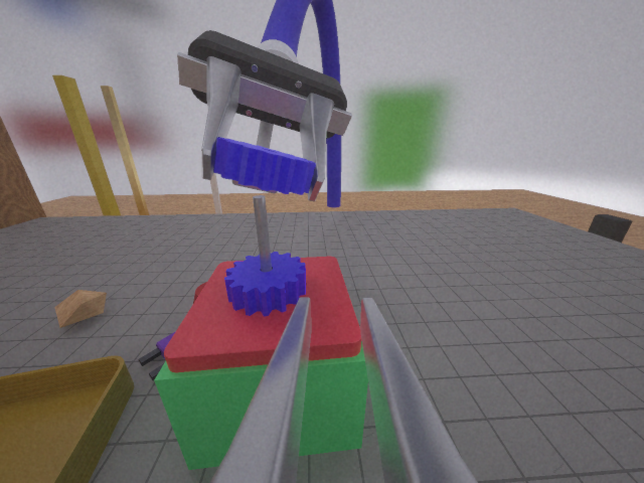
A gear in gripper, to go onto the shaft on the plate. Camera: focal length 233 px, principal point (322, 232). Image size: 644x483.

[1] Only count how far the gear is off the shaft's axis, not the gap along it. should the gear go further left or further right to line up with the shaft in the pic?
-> further left

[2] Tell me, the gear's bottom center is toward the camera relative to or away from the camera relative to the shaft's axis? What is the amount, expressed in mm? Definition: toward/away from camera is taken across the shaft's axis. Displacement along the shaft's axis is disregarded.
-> Unclear from this view: somewhere between 11 mm toward and 1 mm away. I'd look again from closer, or from another side.

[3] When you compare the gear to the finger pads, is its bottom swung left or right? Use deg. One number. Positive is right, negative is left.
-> 0

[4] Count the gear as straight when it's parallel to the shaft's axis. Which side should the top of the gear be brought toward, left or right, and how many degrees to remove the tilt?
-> Left, 15°

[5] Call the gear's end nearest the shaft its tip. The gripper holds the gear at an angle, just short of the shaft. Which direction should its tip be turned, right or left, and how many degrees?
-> Right, 15 degrees

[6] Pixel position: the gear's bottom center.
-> (263, 180)

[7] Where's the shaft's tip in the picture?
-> (258, 196)

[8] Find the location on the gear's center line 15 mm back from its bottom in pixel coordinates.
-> (268, 153)

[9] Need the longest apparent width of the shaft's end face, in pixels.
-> 12 px

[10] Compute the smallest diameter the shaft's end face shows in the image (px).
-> 3 px

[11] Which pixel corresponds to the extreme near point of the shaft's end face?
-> (258, 198)

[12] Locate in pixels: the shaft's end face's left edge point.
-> (252, 197)

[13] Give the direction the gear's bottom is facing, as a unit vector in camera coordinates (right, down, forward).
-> [-0.26, 0.92, 0.31]

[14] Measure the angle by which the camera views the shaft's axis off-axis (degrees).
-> 78 deg

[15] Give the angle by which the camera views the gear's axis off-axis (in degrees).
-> 81 deg

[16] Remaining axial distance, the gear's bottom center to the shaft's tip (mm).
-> 9 mm

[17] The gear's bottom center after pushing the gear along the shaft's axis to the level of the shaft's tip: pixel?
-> (265, 197)
